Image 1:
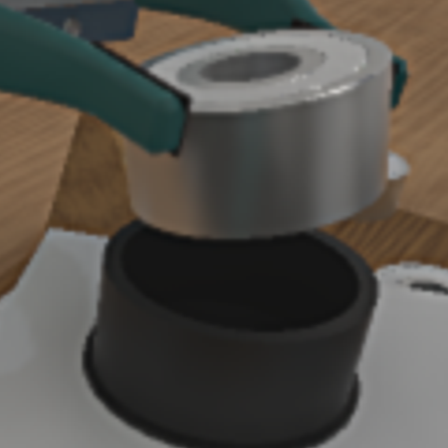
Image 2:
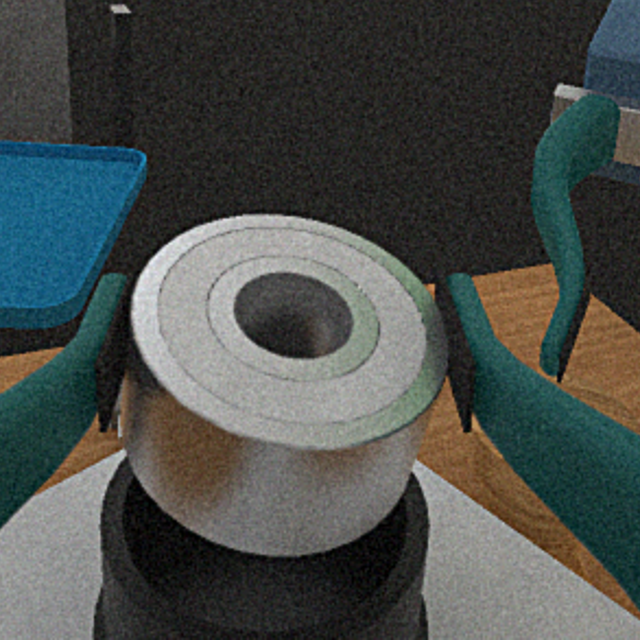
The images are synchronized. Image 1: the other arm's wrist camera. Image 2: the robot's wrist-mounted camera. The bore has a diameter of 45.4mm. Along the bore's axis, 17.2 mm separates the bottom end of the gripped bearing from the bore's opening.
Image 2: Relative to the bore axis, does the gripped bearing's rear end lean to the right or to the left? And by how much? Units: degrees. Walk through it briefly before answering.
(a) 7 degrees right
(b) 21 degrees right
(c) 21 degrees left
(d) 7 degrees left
Bottom at (269, 416)
20 mm back along its center line: (291, 322)
If it were straight, that would be at (273, 305)
The difference has a component of 18.2 px to the right
At about 6.98 px/mm, that's 18.2 / 6.98 = 2.6 mm
Its rear end leans asin(2.6 / 20) = 7° that way, so its bottom points to the left
Answer: a
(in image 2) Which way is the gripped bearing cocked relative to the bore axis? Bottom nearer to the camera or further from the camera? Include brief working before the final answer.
If it were straight, the gripped bearing would be seen about 50° from end-on
It's seen about 41° from end-on
Its rear end leans 50 - 41 = 9° nearer to the camera, so its bottom points further from the camera
Answer: Further
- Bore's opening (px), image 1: (237, 266)
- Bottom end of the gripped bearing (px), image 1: (254, 185)
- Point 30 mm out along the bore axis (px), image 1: (267, 117)
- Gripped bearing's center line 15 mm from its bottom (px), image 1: (250, 105)
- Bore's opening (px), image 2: (266, 503)
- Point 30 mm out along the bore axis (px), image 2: (272, 346)
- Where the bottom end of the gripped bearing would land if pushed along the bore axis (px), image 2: (266, 503)
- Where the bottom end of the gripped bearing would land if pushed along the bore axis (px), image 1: (237, 267)
